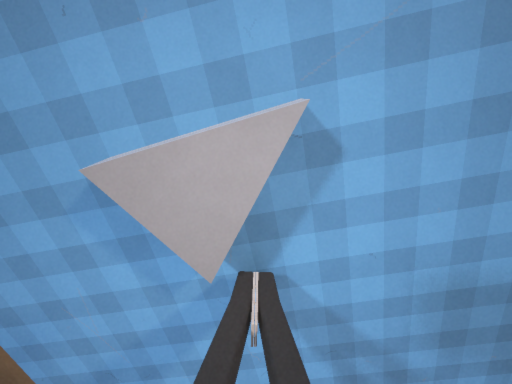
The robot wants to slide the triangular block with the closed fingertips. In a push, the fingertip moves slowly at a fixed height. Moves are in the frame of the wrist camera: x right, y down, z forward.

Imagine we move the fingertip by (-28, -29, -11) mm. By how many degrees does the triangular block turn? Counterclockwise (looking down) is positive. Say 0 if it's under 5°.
-34

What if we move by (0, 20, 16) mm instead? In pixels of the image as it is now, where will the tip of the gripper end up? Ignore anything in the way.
(255, 305)

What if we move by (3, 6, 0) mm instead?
(261, 294)
